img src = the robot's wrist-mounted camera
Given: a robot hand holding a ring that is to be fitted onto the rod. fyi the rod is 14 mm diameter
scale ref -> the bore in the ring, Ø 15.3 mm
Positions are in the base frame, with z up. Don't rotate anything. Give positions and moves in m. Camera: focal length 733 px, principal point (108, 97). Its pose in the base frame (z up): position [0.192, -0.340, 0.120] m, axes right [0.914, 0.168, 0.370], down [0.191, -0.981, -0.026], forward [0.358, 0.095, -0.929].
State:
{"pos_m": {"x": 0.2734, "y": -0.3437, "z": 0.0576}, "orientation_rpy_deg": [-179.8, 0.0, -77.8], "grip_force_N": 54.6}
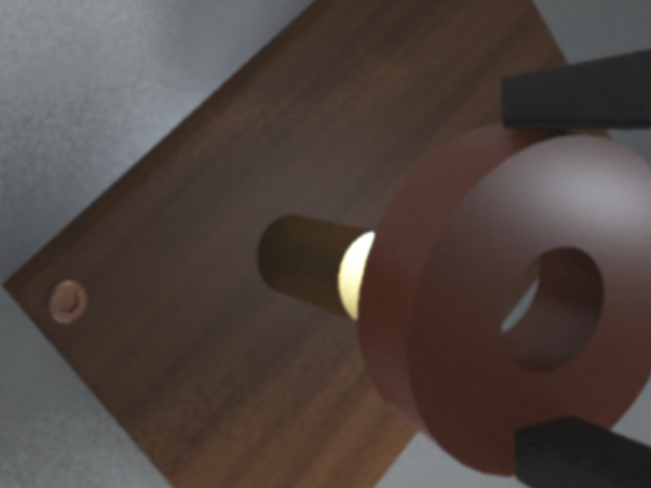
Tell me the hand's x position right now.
0.2734 m
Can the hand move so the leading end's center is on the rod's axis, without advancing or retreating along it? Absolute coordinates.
{"x": 0.2726, "y": -0.3473, "z": 0.0576}
